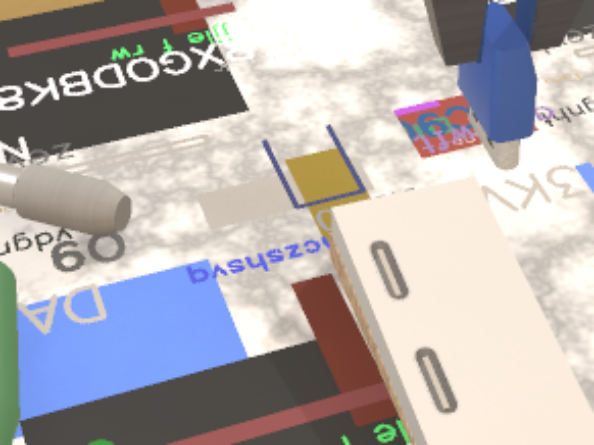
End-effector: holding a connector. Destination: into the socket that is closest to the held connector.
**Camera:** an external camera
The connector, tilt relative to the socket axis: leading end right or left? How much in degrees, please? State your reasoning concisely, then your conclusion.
Leading end at [493, 141]
20 mm back along its center line: [497, 50]
If it were straight, that would be at [503, 60]
The difference has a component of 7.4 px left
At about 5.63 px/mm, that's 7.4 / 5.63 = 1.3 mm
Its tail end leans asin(1.3 / 20) = 4° that way, so its leading end points right
=> 4° right
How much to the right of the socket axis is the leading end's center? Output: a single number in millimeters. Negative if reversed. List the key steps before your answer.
Leading end at [493, 141], socket at [436, 380]
Gap along the axis ≈ 68.5 mm
Pushed straight in, it lands at [465, 355]
Its miss has a component of 26.2 px right
Scale that way ≈ 4.38 px/mm
Offset = 26.2 / 4.38 = 6.0 mm
=> 6.0
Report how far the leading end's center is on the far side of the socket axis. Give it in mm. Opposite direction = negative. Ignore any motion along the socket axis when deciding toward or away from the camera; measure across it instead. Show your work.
Leading end at [493, 141], socket at [436, 380]
Gap along the axis ≈ 68.5 mm
Pushed straight in, it lands at [465, 355]
Its miss has a component of 28.0 px to the far side
Scale that way ≈ 3.55 px/mm
Offset = 28.0 / 3.55 = 7.9 mm
=> 7.9
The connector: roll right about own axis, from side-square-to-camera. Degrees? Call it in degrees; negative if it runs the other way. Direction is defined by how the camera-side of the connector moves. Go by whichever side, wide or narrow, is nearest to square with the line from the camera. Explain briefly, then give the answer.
Across its leading end, its midline runs from [481, 143] to [504, 139]
Square to the camera, that would run from [481, 141] to [505, 142]
So it's rolled about 22° right
=> 22
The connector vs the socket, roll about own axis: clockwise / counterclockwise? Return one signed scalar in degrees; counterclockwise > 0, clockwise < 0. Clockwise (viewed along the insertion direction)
-2
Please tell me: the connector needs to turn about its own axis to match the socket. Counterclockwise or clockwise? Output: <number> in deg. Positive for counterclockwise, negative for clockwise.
2
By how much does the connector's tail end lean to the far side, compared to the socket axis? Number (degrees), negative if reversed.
8
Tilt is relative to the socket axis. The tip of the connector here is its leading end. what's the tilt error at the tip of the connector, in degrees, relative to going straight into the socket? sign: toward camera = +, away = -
+8°
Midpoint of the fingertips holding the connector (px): [497, 48]
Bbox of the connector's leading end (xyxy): [465, 112, 522, 172]
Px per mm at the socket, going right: 4.4
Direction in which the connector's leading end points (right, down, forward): [0.00, 0.70, 0.71]
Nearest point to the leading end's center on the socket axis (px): [458, 167]
